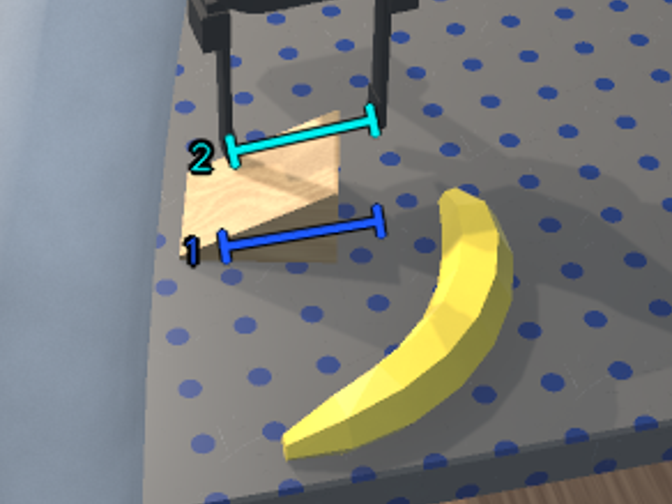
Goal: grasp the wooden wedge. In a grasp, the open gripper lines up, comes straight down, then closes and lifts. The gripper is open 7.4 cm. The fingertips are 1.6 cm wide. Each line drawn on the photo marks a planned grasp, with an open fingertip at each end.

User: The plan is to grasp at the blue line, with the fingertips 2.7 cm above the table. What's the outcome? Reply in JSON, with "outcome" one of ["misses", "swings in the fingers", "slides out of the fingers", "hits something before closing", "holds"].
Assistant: {"outcome": "slides out of the fingers"}
